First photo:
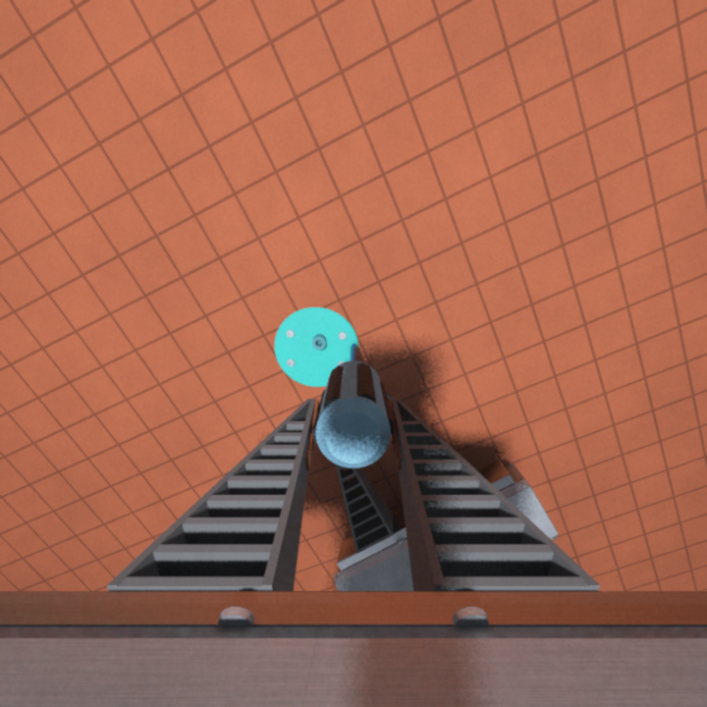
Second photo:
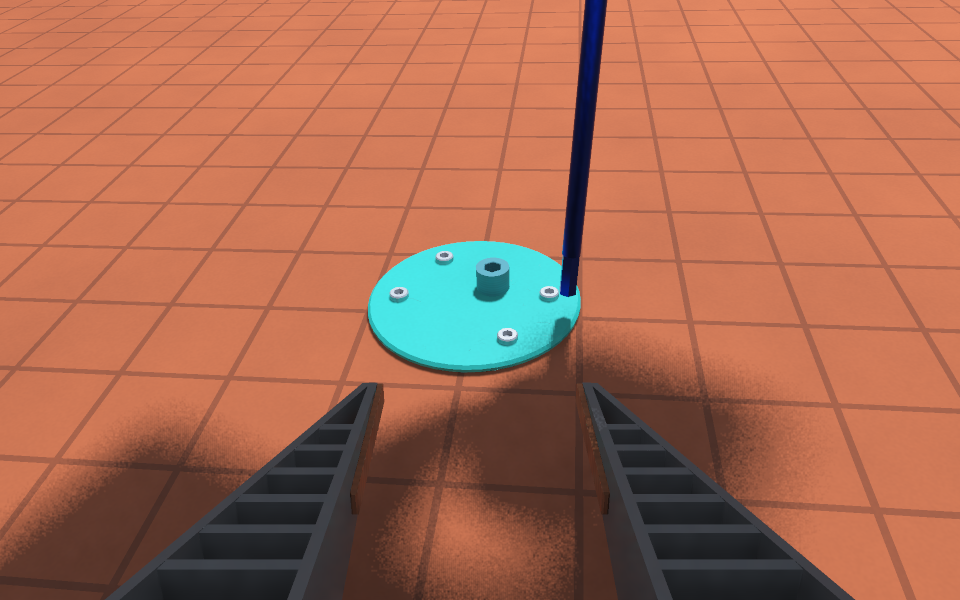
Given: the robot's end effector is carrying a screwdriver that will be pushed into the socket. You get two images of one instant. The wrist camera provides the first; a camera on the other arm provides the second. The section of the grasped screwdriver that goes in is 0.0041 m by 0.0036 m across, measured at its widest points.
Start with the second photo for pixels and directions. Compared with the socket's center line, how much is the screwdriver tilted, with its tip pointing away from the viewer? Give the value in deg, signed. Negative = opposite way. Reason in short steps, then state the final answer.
Tip at (567,293)
50 mm back along its center line: (589,69)
If it were straight, that would be at (575,78)
The difference has a component of 11.2 px away from the viewer
At about 1.86 px/mm, that's 11.2 / 1.86 = 6.0 mm
Its tail end leans asin(6.0 / 50) = 7° that way, so its tip points toward the viewer
So: -7

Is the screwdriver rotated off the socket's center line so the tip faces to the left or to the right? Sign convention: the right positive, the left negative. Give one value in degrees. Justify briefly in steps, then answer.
Tip at (567,293)
50 mm back along its center line: (589,69)
If it were straight, that would be at (575,78)
The difference has a component of 16.5 px to the right
At about 5.28 px/mm, that's 16.5 / 5.28 = 3.1 mm
Its tail end leans asin(3.1 / 50) = 4° that way, so its tip points to the left
So: -4

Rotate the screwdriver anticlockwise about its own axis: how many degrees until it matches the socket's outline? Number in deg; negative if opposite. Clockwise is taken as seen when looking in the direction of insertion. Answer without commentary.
-2

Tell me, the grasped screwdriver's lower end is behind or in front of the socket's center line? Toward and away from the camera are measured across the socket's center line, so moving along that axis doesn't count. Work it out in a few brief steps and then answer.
The second photo: tip at (567,293), socket at (492,266)
The first photo: tip at (354,346), socket at (318,343)
Let g be the gap along the axis, d the offset away from the second photo's camera, and s the offset to the right in the second photo
s ≈ 17.6 mm
In the second photo it looks -6.8 mm out along the axis: 0.83 g + 0.56 d - 0.03 s = -6.8
In the first photo it looks -3.5 mm out along the axis: 0.33 g - 0.68 d - 0.66 s = -3.5
Solving: g = 0.4 mm, d = -11.8 mm
So: in front
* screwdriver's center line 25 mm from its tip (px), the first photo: (354,355)
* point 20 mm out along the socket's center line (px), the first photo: (315,355)
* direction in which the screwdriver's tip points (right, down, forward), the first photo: [0.00, -0.21, 0.98]
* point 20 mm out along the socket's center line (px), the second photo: (489,193)
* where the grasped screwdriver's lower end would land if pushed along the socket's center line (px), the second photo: (567,294)
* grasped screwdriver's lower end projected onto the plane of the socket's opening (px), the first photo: (354,346)
